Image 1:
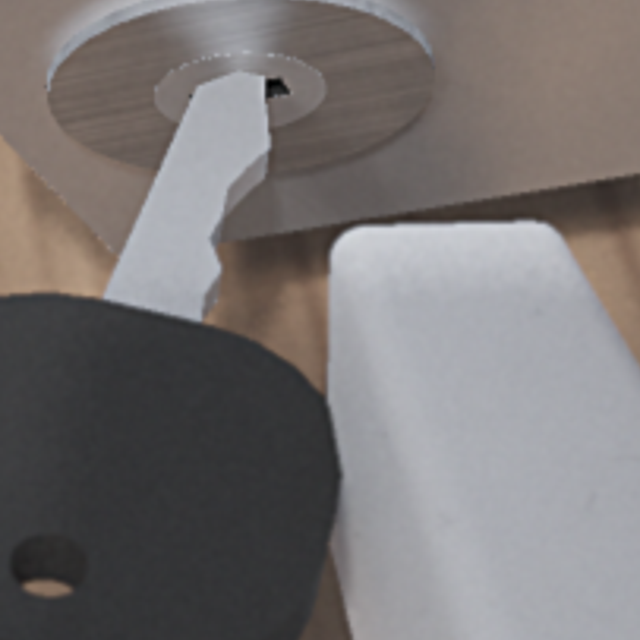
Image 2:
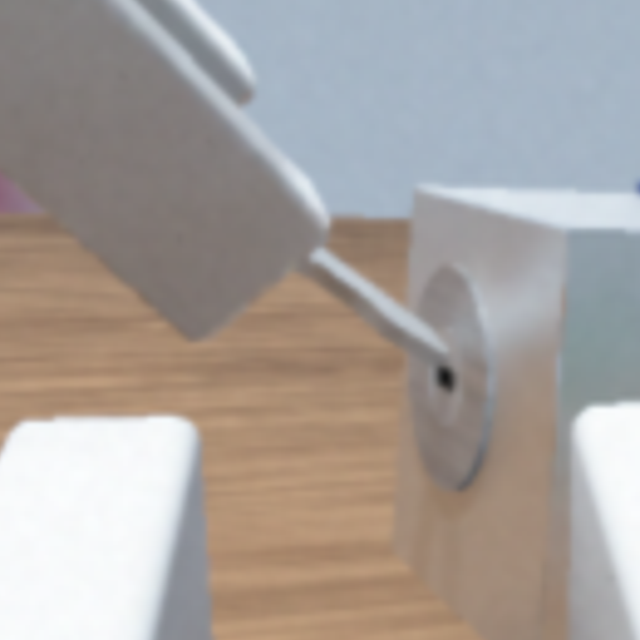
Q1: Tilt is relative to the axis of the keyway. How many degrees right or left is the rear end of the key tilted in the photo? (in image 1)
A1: 14° left.
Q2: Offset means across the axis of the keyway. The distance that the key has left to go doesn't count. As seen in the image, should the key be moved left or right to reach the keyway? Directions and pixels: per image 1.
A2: Left
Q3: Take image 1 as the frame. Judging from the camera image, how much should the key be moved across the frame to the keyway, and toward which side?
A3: 0.7 mm toward the left
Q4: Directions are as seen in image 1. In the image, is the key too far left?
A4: No
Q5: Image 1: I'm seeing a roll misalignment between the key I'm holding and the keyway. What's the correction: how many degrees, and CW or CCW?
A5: 21° CCW
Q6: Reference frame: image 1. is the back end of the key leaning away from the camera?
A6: no
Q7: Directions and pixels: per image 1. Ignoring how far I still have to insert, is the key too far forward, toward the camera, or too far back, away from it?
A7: It's too far forward.
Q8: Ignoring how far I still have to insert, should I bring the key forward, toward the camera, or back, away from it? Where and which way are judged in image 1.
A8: I should bring it back.
